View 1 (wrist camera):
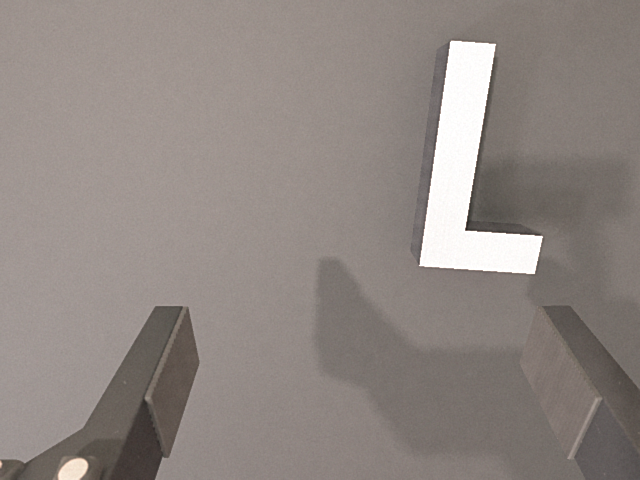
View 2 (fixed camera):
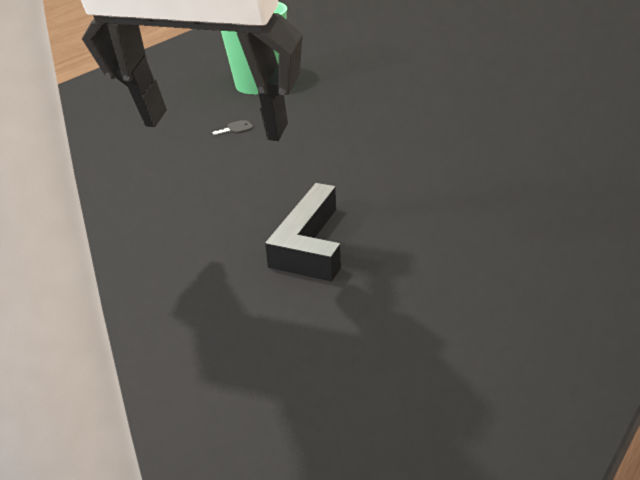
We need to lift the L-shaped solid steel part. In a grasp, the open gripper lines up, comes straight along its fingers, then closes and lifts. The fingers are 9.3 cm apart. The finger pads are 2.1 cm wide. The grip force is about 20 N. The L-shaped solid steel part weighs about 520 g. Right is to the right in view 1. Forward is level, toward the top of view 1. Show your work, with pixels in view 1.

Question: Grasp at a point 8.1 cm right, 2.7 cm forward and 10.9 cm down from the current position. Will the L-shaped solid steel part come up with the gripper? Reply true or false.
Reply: Open fingertips: (413, 181) and (600, 181)
Their height above the table: 1.0 cm
Way in: clear.
The fingers overlap it by 1.8 cm from their tips.
Width at the pads: 1.8 cm
Once gripped, the pads press on it head-on.
Weight: about 520 g
Center of mass: (459, 183)
The pads can hold that.
Answer: true
